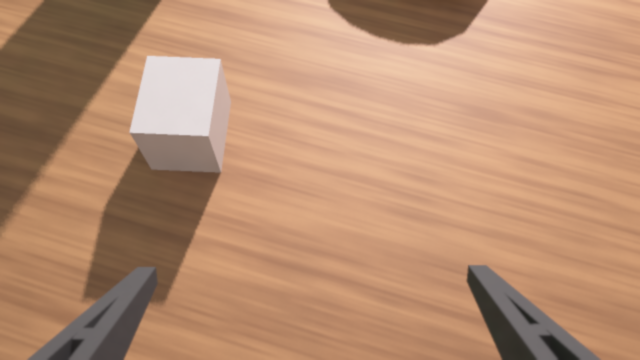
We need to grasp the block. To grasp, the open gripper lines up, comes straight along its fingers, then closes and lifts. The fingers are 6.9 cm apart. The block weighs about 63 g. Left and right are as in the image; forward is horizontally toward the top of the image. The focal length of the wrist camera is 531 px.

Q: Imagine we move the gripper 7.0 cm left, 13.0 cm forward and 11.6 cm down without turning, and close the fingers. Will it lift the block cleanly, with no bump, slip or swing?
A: Yes

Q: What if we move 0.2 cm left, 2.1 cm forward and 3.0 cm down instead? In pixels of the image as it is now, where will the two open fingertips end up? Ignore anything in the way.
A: (187, 234) and (425, 232)
